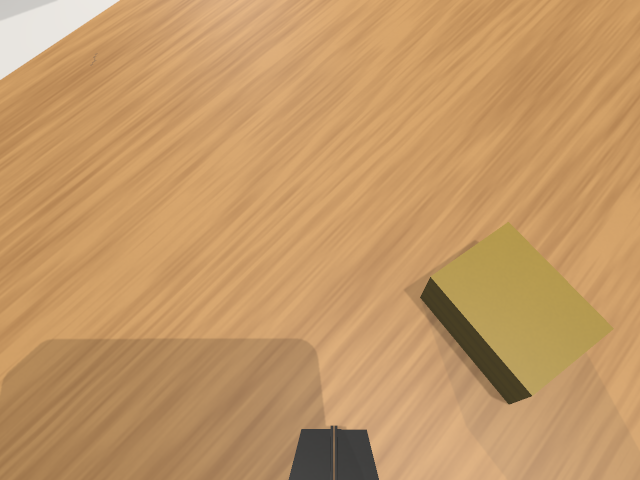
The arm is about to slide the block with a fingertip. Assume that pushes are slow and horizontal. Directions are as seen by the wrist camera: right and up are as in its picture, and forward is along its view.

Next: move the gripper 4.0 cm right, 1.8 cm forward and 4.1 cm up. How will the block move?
It slides, and turns clockwise by about 30° (seen from above).
